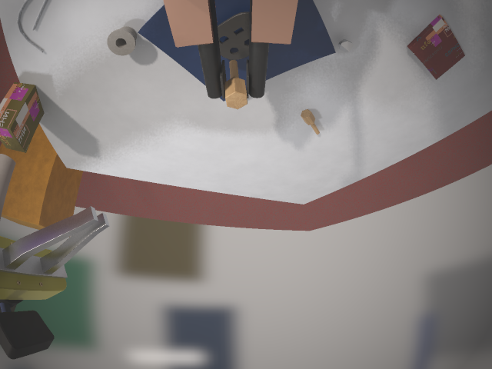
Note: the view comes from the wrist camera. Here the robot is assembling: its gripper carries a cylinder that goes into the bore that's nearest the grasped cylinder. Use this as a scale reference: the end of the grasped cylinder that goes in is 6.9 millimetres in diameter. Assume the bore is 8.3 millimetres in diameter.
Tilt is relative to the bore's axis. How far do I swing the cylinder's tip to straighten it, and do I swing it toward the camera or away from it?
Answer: 5.4°, toward the camera
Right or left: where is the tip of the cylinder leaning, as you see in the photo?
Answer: left
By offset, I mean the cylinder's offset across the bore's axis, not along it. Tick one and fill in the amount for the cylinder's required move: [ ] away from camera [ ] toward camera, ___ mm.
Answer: Toward camera, 3.2 mm
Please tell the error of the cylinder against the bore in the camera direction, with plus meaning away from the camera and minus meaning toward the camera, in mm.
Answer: +3.2 mm
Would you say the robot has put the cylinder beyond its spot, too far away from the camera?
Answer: Yes
